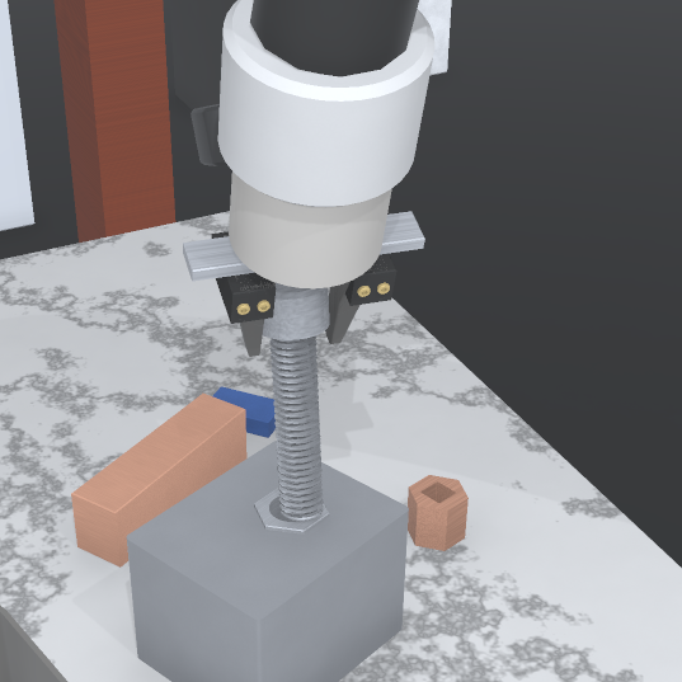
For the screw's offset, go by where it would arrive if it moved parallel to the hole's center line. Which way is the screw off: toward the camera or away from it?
Toward the camera, 4.0 mm.
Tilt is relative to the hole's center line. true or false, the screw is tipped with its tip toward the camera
true
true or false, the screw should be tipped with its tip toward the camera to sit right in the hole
false
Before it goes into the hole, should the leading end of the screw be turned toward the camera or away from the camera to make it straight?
away
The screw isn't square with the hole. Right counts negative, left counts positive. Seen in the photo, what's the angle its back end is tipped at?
2°
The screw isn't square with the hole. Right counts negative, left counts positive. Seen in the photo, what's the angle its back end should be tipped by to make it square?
-2°
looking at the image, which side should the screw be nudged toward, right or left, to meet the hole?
left
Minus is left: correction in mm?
-4.6 mm
